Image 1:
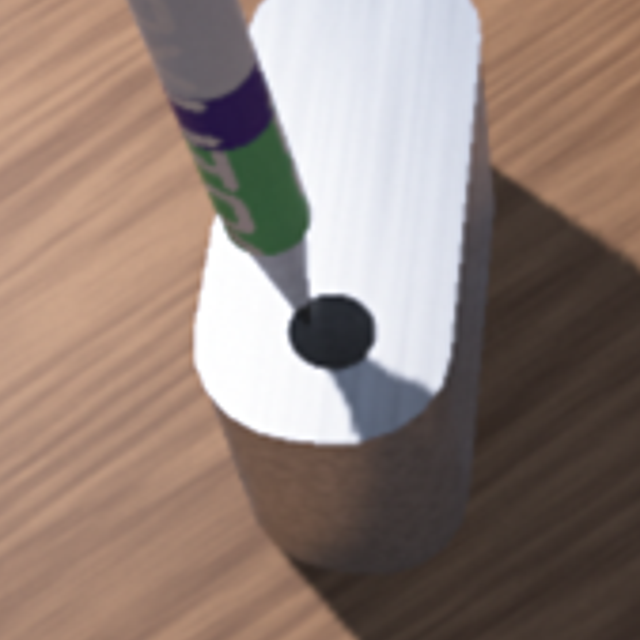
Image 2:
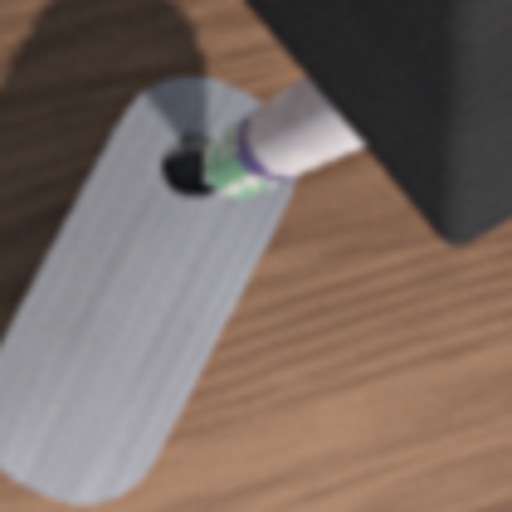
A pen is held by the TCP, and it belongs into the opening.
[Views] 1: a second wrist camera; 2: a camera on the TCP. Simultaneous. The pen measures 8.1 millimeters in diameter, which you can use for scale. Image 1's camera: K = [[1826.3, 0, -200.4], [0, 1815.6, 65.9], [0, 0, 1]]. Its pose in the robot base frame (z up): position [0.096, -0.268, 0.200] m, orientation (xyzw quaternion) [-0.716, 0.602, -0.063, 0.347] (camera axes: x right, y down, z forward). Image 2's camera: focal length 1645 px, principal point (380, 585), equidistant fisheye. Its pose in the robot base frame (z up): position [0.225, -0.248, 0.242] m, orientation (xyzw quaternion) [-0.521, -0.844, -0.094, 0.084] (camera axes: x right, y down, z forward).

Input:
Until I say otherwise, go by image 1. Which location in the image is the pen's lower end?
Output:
(306, 321)
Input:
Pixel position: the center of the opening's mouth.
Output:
(331, 331)
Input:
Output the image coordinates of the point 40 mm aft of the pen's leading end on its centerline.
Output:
(213, 80)
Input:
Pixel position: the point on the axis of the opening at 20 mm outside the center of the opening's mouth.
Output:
(307, 227)
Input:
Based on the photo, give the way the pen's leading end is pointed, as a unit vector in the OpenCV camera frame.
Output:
[0.39, 0.60, 0.70]
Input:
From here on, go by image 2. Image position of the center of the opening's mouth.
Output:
(194, 166)
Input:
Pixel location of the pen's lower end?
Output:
(208, 179)
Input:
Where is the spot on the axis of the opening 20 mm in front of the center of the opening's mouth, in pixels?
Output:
(216, 135)
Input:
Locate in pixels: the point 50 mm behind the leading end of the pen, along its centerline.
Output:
(304, 126)
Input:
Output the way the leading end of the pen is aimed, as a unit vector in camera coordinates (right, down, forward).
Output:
[-0.29, -0.13, 0.95]
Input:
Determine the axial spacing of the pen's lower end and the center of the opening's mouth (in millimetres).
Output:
0.2 mm
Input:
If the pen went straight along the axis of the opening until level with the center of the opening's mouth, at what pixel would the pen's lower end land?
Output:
(207, 179)
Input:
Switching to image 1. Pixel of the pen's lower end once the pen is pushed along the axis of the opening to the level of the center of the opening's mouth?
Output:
(307, 322)
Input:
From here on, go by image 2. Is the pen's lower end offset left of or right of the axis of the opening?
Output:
right
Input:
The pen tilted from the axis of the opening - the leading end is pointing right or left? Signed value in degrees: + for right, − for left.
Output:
-3.0
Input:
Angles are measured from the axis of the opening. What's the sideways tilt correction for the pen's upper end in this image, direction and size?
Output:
Left, 3.0°
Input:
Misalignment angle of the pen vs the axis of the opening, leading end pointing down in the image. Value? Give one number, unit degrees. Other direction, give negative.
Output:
-3.6
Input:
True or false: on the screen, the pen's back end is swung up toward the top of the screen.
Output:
False
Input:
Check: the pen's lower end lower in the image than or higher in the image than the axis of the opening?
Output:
lower
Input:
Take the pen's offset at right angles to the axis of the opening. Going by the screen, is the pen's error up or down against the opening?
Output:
The error is down on the screen.
